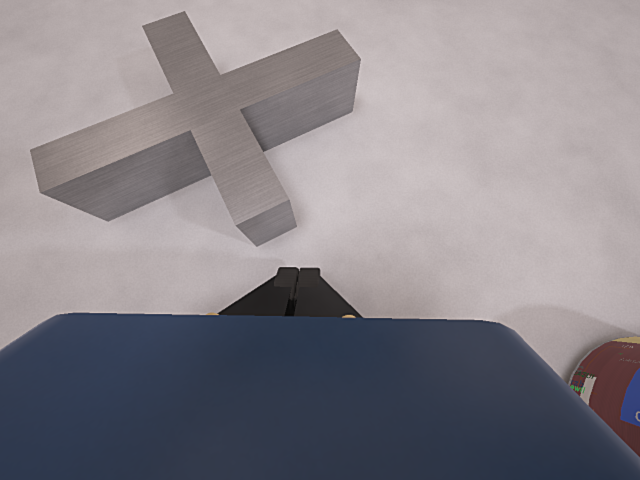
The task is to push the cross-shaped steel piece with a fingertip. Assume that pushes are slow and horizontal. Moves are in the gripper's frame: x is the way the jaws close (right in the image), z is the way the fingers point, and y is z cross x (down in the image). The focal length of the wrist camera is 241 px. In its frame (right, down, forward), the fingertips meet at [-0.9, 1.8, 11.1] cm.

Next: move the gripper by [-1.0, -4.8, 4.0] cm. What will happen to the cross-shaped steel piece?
It slides, and turns counterclockwise by about 15° (seen from above).

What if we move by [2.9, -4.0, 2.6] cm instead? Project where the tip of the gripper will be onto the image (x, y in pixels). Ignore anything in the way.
[362, 182]

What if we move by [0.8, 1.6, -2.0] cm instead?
[314, 339]

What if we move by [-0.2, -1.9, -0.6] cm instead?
[292, 247]
